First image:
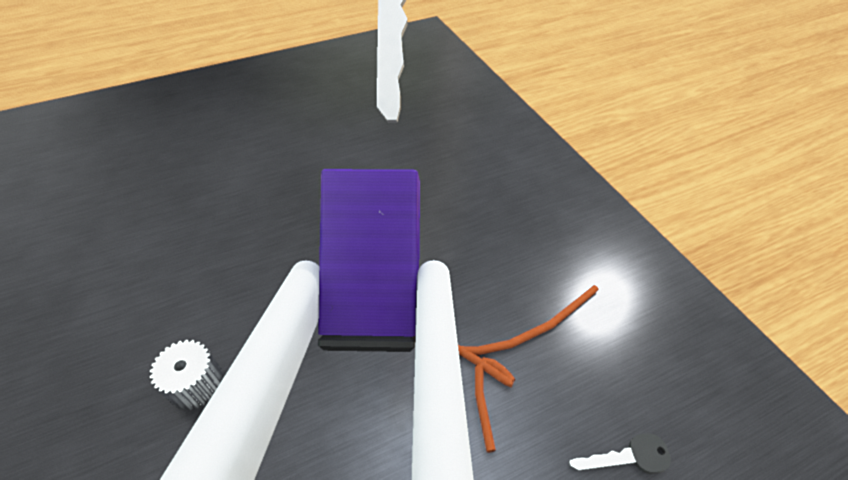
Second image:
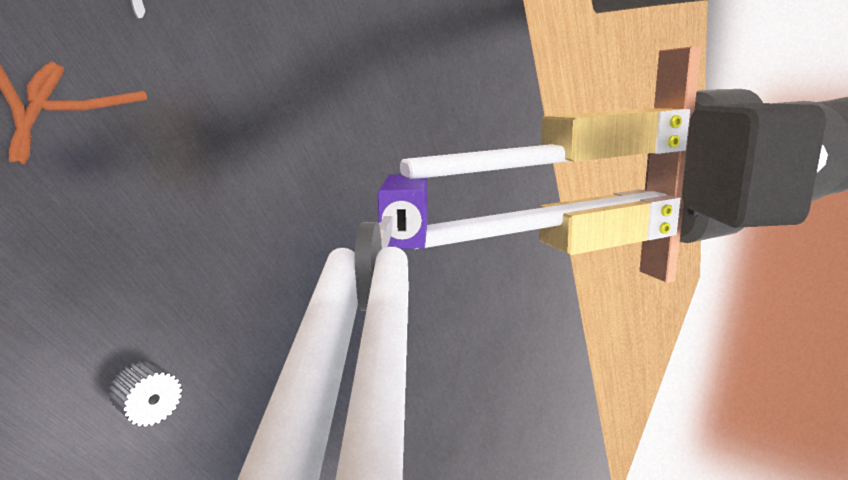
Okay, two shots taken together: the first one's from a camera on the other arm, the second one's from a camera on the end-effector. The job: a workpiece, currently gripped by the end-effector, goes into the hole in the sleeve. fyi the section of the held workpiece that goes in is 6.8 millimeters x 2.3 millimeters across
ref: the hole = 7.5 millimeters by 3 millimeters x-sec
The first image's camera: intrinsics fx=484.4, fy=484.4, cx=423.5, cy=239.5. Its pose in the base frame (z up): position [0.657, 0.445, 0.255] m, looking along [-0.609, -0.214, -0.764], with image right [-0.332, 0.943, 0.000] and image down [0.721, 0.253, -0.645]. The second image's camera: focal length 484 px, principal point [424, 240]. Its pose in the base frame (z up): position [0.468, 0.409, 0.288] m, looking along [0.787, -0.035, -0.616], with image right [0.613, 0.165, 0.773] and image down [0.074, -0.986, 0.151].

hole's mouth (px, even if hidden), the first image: [373, 175]
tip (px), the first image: [392, 121]
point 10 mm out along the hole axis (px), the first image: [374, 129]
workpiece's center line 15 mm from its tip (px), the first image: [393, 54]
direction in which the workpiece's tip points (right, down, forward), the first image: [-0.01, 1.00, -0.04]
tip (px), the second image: [388, 219]
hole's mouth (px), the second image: [401, 220]
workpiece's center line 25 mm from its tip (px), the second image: [378, 243]
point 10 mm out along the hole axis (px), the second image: [399, 228]
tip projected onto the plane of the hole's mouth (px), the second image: [392, 209]
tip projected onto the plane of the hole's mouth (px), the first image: [391, 177]
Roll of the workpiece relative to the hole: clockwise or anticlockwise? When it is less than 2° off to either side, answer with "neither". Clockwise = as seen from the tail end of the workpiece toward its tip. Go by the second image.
neither
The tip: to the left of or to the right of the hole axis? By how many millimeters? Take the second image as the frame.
3 mm left
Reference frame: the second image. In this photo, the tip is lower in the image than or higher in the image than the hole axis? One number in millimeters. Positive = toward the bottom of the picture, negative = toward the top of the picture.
-4
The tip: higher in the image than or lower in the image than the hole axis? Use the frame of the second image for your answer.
higher
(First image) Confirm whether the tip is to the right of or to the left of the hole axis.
right
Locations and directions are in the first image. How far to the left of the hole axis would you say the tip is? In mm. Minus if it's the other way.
-4
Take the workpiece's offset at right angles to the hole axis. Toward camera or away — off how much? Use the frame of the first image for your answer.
2 mm away from the camera.
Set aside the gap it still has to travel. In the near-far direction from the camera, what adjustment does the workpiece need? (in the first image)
Move it nearer the camera.
